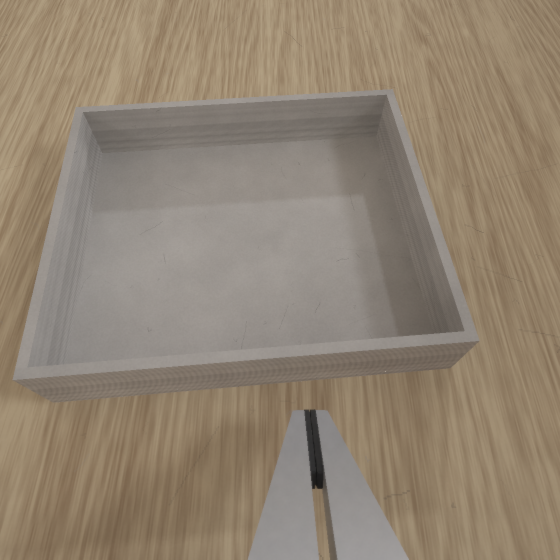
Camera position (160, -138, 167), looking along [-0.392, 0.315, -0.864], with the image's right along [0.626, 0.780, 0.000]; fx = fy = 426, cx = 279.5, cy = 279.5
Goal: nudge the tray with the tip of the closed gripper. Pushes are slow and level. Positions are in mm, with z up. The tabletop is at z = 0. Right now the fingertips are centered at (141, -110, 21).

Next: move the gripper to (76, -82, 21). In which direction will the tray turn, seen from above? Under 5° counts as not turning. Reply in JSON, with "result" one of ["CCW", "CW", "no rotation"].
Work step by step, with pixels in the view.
The push goes from (309, 416) to (257, 246).
In the view, it goes mostly up.
The center of mass is at (246, 233). Projected to the push's height, it's at (244, 216).
The push's line passes through the center of mass.
Pushing up, through the center of mass, slides it with almost no turn.
Answer: {"result": "no rotation"}
